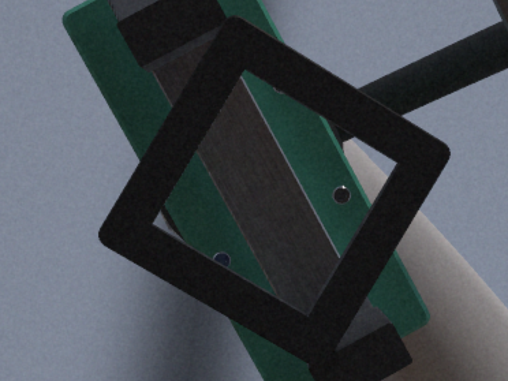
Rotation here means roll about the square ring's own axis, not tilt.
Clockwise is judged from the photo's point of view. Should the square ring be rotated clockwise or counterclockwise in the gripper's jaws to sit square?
Clockwise
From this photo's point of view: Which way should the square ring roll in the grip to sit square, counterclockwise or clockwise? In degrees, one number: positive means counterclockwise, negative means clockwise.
-30
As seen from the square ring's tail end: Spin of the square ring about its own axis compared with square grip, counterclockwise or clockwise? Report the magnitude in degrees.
30° clockwise
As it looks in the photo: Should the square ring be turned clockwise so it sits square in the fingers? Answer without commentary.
Yes
